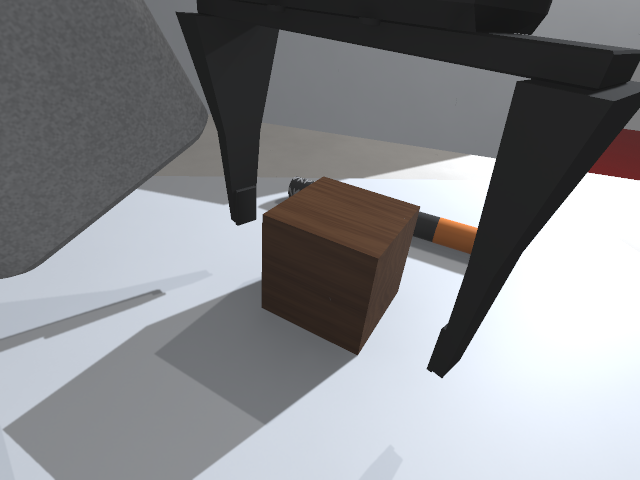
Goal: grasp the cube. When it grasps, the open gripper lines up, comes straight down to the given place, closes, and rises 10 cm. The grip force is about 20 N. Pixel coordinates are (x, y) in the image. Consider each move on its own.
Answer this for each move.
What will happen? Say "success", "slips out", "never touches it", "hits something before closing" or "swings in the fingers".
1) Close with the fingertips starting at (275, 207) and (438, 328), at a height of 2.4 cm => success
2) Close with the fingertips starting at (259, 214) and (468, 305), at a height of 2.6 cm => success
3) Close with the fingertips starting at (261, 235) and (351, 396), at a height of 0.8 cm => slips out
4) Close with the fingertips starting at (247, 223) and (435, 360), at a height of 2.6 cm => success
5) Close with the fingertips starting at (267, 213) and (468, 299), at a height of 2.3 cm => success
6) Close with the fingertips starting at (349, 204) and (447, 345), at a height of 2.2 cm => slips out
